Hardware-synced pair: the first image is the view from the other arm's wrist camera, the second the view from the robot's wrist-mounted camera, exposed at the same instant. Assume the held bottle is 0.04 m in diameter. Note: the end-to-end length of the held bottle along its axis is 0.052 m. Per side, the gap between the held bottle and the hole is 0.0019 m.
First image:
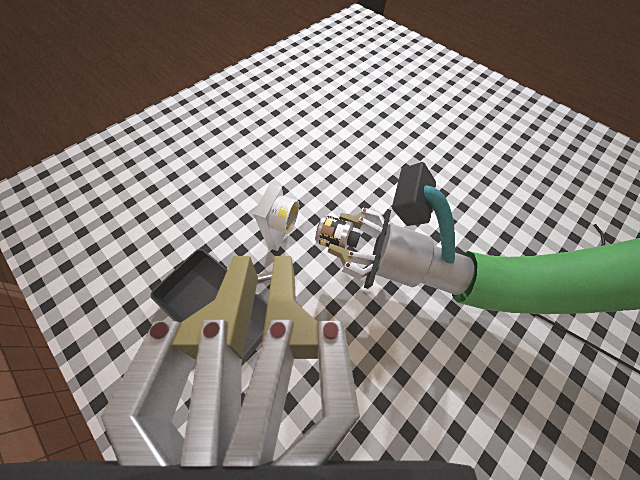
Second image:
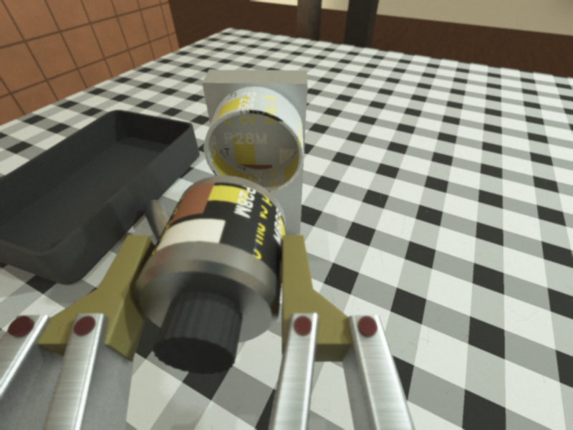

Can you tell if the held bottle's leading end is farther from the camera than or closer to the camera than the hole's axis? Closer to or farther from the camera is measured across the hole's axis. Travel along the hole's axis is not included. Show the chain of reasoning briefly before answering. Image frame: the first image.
The first image: leading end at (320, 228), hole at (292, 217)
The second image: leading end at (233, 217), hole at (253, 157)
Let g be the gap along the axis, d the offset away from the first image's camera, and s the offset downward in the first image
s ≈ 3.0 mm
In the first image it looks 38.8 mm out along the axis: 0.97 g + 0.26 d = 38.8
In the second image it looks -3.8 mm across the axis (right is positive): 0.63 d - 0.78 s = -3.8
Solving: g = 40.6 mm, d = -2.3 mm
Answer: Closer
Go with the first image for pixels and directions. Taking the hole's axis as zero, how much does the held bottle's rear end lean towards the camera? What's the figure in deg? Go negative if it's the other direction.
5
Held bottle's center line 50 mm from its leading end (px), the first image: (356, 240)
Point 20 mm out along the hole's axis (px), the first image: (306, 222)
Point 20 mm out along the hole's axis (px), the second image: (249, 183)
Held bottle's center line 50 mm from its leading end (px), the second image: (196, 348)
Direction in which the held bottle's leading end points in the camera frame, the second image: [0.05, -0.65, 0.76]
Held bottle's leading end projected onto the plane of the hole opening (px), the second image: (245, 155)
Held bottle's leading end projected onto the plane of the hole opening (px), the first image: (291, 219)
